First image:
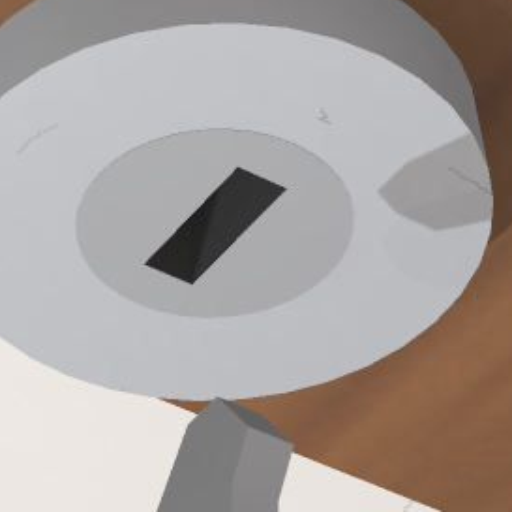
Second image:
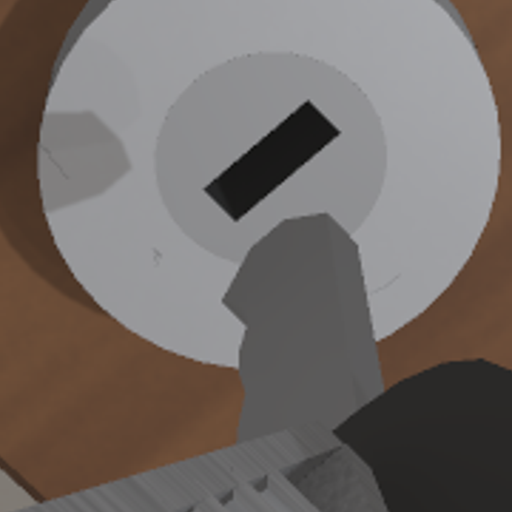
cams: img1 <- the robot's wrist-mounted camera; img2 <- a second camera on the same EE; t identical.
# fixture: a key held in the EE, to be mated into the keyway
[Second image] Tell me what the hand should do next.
It's lined up and straight, so slide it straight in.
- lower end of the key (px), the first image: (224, 419)
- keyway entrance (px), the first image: (214, 226)
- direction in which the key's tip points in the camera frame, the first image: [0.00, -0.60, 0.80]
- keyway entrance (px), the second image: (271, 160)
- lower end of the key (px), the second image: (282, 248)
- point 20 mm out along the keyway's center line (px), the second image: (287, 334)
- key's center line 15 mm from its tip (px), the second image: (297, 404)
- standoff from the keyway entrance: 11.4 mm
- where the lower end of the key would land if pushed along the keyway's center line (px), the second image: (273, 158)
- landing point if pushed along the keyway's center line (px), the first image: (212, 228)
